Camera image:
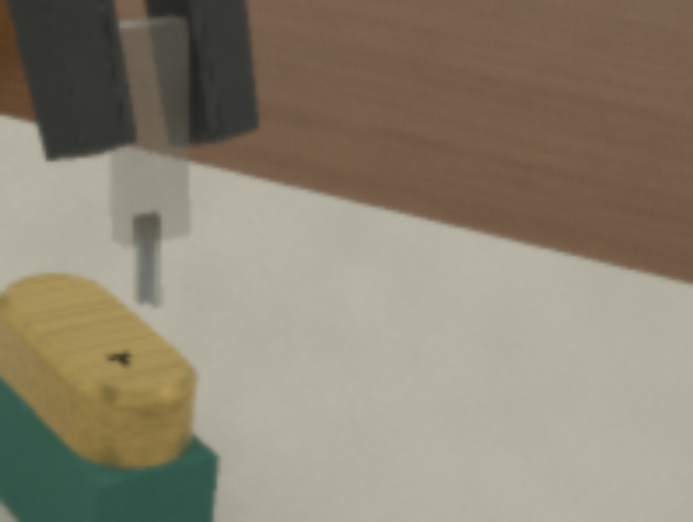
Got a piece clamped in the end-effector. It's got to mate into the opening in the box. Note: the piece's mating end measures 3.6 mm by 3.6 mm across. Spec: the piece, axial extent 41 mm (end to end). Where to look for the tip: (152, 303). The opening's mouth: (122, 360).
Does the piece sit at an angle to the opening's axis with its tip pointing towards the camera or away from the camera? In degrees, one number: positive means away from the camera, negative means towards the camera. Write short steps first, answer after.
Tip at (152, 303)
30 mm back along its center line: (148, 98)
If it were straight, that would be at (170, 104)
The difference has a component of 5.5 px away from the camera
At about 2.36 px/mm, that's 5.5 / 2.36 = 2.3 mm
Its back end leans asin(2.3 / 30) = 4° that way, so its tip points towards the camera
=> -4
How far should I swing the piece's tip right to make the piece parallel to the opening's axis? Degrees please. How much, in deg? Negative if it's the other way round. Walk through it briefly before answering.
Tip at (152, 303)
30 mm back along its center line: (148, 98)
If it were straight, that would be at (170, 104)
The difference has a component of 21.9 px left
At about 7.38 px/mm, that's 21.9 / 7.38 = 3.0 mm
Its back end leans asin(3.0 / 30) = 6° that way, so its tip points right
=> -6
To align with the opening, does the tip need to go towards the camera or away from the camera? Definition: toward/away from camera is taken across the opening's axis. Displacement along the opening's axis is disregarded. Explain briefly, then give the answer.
Tip at (152, 303), opening at (122, 360)
Gap along the axis ≈ 12.0 mm
Pushed straight in, it lands at (145, 378)
Its miss has a component of 16.2 px towards the camera
Scale that way ≈ 3.25 px/mm
Offset = 16.2 / 3.25 = 5.0 mm
=> Away
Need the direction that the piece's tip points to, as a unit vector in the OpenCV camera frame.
[-0.01, 0.95, 0.32]
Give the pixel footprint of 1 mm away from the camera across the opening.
3.2
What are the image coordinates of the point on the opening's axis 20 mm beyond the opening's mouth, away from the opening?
(132, 236)
